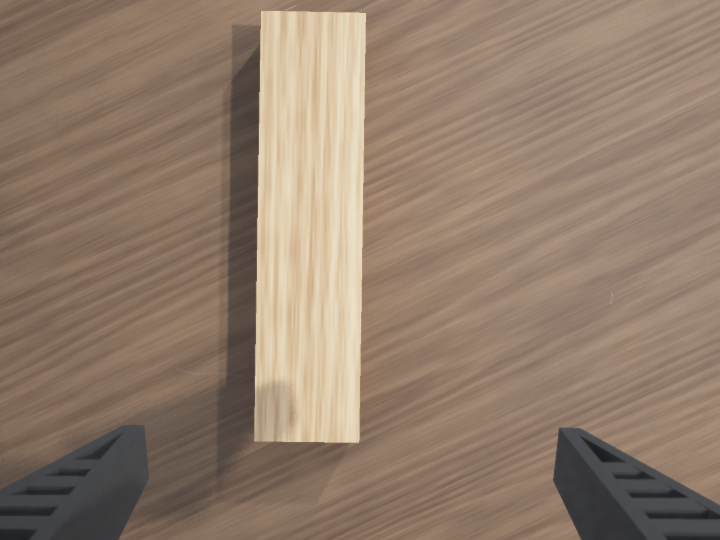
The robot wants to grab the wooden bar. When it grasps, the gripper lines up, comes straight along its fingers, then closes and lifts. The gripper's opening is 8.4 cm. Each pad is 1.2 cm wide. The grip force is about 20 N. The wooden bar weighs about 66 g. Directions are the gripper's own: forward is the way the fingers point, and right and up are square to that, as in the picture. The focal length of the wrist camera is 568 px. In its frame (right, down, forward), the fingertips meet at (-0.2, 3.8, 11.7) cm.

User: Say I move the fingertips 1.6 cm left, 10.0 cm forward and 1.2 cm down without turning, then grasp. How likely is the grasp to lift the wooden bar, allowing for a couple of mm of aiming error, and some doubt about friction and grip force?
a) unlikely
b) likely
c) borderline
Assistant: b

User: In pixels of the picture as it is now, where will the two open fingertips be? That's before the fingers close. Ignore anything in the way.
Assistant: (199, 330) and (420, 332)

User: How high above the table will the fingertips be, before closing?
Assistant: 0.9 cm
